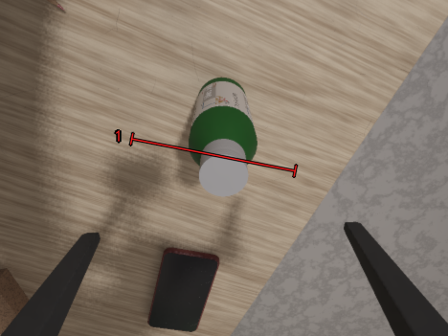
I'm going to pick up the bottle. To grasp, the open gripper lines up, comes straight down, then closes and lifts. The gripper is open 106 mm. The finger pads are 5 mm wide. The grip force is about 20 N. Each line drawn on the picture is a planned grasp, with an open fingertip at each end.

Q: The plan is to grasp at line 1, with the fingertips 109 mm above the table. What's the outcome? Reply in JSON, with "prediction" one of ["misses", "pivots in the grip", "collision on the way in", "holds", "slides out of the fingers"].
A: {"prediction": "holds"}
